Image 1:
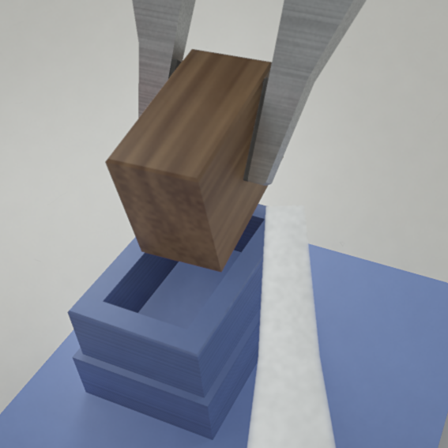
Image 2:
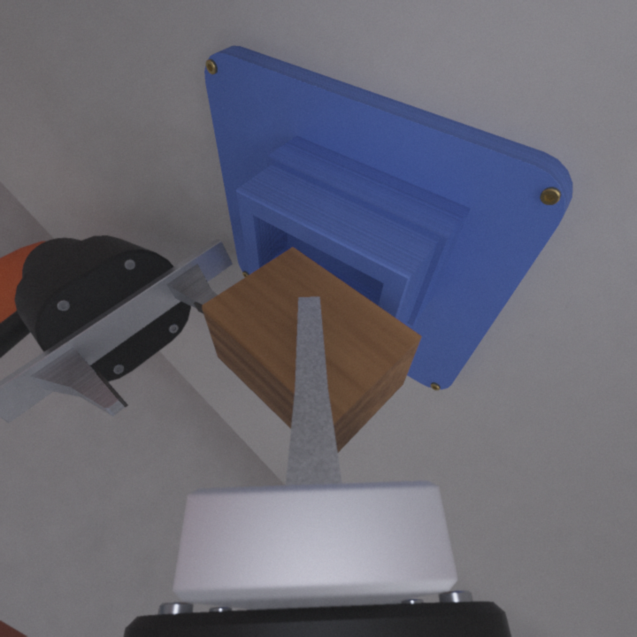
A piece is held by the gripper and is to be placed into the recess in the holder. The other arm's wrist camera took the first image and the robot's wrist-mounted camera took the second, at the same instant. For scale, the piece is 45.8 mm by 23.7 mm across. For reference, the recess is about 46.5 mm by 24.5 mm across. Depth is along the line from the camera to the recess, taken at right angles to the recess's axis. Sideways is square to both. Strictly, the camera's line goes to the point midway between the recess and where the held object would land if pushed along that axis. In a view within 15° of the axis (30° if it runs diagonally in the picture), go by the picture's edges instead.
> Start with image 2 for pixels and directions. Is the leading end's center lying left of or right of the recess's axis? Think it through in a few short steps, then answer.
Leading end at [349, 314], recess at [313, 275]
Gap along the axis ≈ 6.0 mm
Pushed straight in, it lands at [360, 301]
Its miss has a component of 51.9 px right
Scale that way ≈ 3.25 px/mm
Offset = 51.9 / 3.25 = 16.0 mm
Answer: right
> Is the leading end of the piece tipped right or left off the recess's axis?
right
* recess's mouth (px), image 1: [189, 257]
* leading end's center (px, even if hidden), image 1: [216, 203]
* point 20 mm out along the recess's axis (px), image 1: [180, 198]
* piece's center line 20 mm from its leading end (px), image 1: [203, 149]
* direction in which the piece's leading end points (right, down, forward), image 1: [0.05, 0.58, 0.81]
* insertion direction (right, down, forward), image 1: [-0.02, 0.69, 0.72]
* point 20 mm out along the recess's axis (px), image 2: [272, 316]
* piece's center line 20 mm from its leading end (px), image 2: [300, 354]
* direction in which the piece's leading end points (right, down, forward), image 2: [0.70, -0.55, 0.46]
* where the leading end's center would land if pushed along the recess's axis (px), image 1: [218, 220]
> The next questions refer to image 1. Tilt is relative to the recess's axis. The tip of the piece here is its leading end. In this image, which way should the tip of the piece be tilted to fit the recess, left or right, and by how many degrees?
Left, 6 degrees
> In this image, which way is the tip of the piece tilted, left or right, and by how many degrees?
Right, 6 degrees
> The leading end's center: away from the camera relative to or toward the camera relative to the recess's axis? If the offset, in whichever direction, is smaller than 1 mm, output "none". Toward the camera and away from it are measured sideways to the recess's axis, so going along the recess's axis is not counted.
away
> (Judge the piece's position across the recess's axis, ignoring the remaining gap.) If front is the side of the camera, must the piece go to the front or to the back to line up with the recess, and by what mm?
To the front, 14.7 mm.
